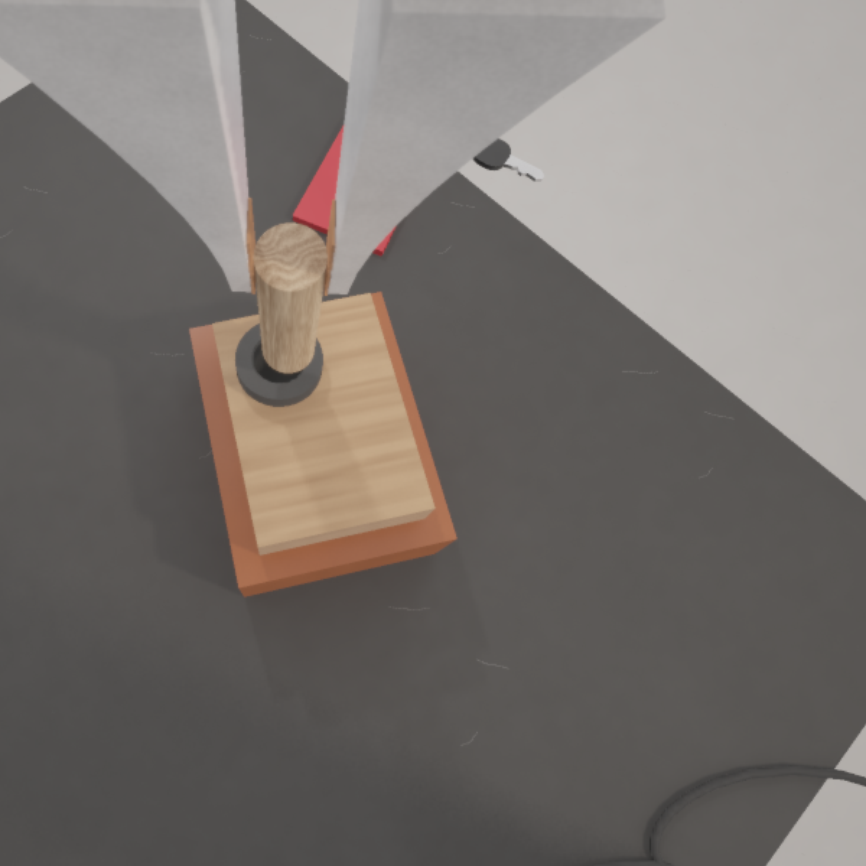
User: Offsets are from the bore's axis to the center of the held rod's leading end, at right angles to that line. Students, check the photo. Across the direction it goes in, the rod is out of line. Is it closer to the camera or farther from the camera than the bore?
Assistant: Closer

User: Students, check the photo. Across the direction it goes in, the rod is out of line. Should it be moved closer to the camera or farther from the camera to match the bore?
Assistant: Farther

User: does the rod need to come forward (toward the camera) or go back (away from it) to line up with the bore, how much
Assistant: back, 2.1 mm

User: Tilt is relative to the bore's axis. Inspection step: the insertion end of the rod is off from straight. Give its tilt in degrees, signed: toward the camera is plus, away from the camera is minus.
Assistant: -7°

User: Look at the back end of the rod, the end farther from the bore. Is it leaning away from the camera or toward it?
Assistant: Toward it

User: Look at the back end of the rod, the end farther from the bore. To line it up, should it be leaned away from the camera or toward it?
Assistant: Away

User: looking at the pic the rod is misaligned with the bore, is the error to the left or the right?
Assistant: to the right

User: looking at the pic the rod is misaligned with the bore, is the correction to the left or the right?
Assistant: to the left
